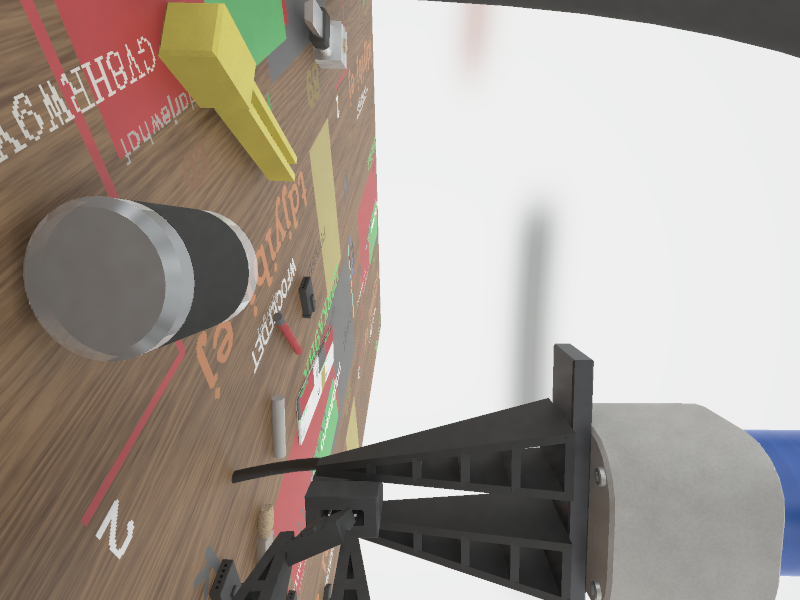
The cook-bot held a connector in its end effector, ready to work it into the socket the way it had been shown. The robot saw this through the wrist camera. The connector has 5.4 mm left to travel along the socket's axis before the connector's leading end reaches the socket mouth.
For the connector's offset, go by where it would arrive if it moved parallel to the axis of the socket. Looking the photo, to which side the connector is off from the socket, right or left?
Left
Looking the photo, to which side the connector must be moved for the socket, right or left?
Right
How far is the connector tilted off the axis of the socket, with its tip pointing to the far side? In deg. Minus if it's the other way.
18
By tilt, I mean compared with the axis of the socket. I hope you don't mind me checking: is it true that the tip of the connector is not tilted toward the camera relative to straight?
Yes
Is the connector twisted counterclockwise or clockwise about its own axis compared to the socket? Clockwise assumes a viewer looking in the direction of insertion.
counterclockwise
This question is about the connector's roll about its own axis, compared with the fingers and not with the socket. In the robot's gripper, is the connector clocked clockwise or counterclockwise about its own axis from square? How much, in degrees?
22° counterclockwise
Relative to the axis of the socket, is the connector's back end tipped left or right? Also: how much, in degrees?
9° left
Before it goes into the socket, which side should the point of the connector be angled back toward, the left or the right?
It should be angled back toward the left.
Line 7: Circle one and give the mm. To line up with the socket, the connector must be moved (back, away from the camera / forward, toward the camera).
Back, away from the camera, 1 mm
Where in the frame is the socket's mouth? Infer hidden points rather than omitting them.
(341, 518)
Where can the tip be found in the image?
(332, 523)
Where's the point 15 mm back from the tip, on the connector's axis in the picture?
(319, 537)
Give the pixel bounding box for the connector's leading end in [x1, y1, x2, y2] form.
[309, 506, 356, 539]
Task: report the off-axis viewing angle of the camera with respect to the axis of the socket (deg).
33
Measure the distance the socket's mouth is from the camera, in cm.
15.5 cm
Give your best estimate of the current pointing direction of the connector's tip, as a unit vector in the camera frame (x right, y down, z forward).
[0.10, 0.22, 0.97]
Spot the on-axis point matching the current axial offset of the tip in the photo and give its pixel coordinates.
(338, 529)
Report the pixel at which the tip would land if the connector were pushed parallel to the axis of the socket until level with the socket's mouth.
(335, 512)
